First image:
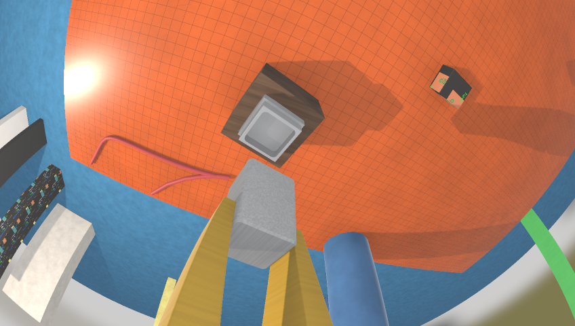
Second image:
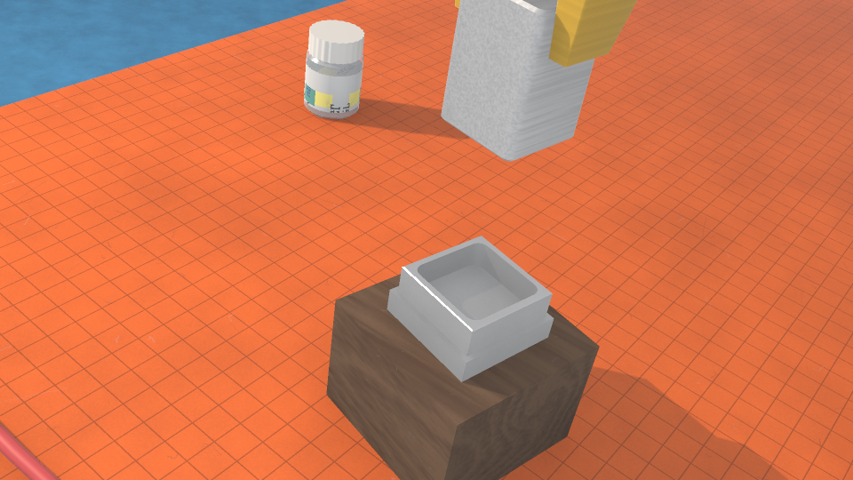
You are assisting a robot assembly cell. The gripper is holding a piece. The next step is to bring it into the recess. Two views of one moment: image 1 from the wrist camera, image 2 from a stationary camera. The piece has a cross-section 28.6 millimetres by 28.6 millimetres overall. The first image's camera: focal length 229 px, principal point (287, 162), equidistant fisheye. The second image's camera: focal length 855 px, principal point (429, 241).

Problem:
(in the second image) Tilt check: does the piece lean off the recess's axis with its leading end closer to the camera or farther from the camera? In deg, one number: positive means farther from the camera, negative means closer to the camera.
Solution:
0.0
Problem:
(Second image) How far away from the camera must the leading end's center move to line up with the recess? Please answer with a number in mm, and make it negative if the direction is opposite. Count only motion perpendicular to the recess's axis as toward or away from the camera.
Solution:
1.4
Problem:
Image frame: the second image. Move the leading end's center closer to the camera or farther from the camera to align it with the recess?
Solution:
farther
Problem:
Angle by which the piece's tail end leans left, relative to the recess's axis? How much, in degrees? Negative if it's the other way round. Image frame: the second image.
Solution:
-0.1
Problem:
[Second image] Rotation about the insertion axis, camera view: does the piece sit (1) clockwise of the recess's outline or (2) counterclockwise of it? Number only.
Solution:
2
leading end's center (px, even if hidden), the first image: (260, 185)
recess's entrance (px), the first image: (269, 135)
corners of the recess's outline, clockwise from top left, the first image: (264, 110), (297, 132), (274, 158), (242, 139)
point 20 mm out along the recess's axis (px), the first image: (267, 149)
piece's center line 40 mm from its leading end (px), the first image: (253, 243)
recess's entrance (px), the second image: (477, 279)
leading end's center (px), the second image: (506, 127)
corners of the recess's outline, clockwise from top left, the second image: (412, 268), (481, 240), (542, 290), (473, 323)
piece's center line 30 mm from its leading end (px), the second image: (528, 29)
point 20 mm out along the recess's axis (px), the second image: (488, 230)
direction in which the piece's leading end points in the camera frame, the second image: [-0.14, 0.79, 0.60]
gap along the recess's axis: 57.2 mm
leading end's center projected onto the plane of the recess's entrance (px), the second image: (472, 281)
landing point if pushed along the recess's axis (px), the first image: (268, 137)
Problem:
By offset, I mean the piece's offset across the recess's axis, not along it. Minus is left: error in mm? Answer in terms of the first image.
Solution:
-1.0 mm
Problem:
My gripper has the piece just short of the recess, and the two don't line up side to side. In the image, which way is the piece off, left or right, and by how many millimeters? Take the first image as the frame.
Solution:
Left, 1.0 mm
